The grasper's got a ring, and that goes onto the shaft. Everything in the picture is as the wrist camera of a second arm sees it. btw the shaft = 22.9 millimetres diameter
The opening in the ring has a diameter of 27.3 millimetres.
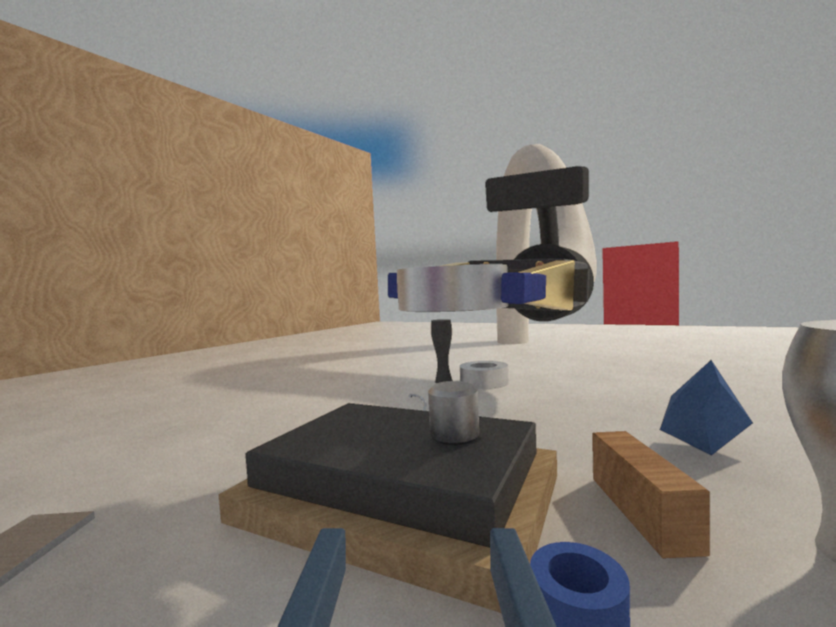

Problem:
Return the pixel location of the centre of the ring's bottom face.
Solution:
(452, 307)
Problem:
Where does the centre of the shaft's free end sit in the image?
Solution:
(452, 386)
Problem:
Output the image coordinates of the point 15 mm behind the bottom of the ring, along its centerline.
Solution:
(451, 274)
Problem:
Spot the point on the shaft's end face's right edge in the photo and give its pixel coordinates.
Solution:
(472, 385)
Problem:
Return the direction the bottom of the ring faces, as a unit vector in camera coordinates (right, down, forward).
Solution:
[0.04, 1.00, 0.07]
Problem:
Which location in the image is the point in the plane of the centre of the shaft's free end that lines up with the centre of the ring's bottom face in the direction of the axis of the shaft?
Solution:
(456, 385)
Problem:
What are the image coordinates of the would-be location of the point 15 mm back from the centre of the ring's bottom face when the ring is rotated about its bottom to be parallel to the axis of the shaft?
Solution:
(451, 274)
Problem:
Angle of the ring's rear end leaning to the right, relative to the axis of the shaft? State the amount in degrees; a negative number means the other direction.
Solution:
0.6
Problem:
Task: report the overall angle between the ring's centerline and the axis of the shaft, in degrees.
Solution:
0.6°
